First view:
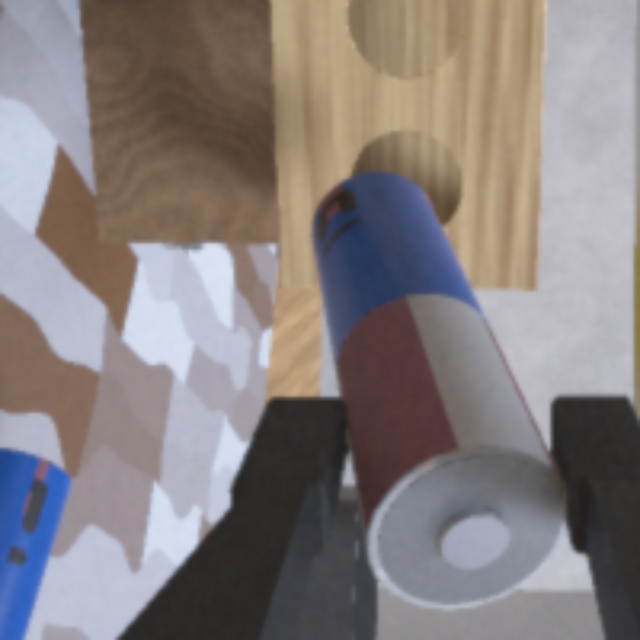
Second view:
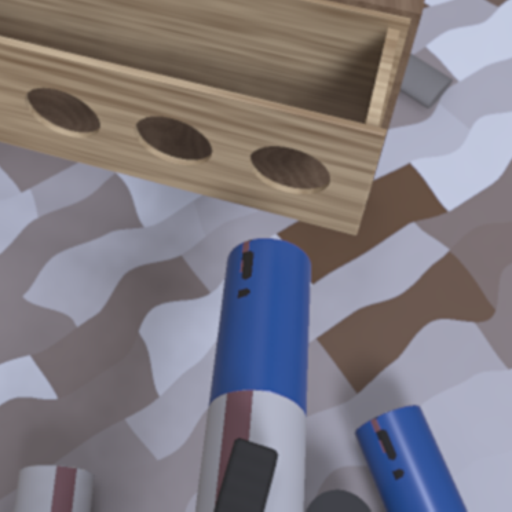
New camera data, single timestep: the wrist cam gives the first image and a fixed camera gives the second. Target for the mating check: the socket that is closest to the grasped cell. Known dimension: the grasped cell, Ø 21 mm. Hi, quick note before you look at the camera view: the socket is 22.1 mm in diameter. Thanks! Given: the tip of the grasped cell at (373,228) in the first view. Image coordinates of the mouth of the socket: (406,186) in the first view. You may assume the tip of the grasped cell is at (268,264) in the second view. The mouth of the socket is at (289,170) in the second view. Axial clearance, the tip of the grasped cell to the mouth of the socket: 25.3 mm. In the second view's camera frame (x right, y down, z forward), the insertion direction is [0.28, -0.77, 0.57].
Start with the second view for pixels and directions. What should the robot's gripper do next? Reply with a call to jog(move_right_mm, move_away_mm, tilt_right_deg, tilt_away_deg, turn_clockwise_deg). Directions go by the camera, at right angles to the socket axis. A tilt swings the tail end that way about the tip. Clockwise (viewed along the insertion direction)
jog(-1.6, -3.8, -9, 14, 0)
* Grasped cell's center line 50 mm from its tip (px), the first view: (432,410)
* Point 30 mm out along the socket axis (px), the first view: (395,228)
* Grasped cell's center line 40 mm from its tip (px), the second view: (257,414)
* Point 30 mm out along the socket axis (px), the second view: (259,273)
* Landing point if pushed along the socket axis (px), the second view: (292,179)
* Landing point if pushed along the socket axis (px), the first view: (385,192)
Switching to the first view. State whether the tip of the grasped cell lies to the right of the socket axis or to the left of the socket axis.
Left
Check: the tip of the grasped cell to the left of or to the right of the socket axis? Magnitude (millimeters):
Left, 4.0 mm
